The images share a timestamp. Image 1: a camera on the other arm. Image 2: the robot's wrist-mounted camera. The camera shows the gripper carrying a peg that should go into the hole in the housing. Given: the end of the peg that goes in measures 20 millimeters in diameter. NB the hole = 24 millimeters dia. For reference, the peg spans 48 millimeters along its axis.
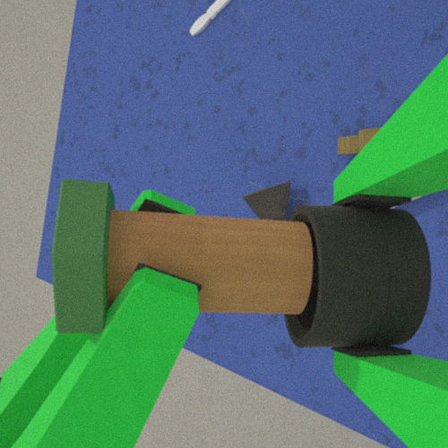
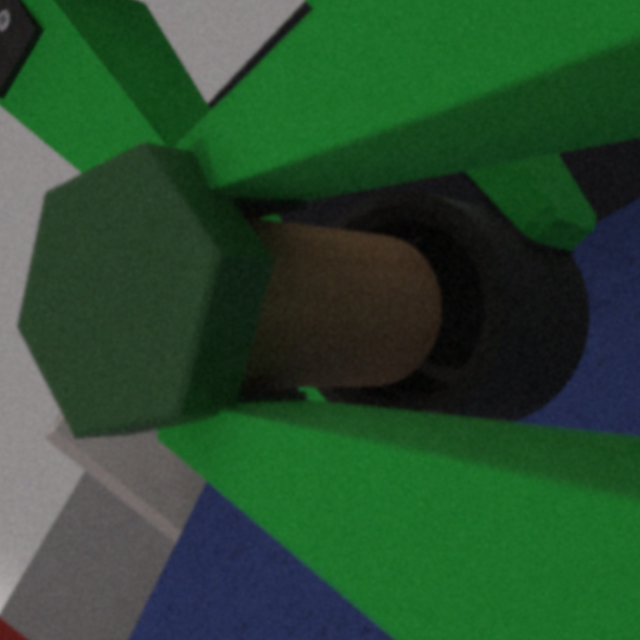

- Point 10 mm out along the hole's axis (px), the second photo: (345, 305)

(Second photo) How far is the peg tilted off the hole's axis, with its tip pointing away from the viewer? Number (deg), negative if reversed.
-1.1
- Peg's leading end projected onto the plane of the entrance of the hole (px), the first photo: (300, 268)
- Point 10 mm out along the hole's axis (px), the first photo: (254, 276)

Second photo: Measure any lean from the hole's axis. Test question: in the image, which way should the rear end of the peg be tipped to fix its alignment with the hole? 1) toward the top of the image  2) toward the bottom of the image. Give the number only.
1

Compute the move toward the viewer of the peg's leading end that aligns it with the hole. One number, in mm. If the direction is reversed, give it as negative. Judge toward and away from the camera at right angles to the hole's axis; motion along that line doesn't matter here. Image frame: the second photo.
2
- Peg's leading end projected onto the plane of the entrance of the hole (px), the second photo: (374, 310)

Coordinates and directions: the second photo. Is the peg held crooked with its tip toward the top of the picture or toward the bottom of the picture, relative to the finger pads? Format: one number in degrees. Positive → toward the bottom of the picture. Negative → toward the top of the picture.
1.8
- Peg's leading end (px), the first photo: (298, 268)
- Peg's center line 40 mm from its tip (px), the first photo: (105, 259)
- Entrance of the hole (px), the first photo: (298, 276)
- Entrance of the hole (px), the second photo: (390, 310)
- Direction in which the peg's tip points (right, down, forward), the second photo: [0.77, 0.01, 0.63]
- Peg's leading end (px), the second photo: (372, 310)

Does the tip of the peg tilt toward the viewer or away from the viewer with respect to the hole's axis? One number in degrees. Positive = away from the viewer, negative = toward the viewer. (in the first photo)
-0.3

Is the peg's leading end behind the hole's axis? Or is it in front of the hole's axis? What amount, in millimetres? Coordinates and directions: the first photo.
In front, 1 mm

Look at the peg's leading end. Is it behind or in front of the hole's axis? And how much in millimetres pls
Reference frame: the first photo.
In front, 1 mm
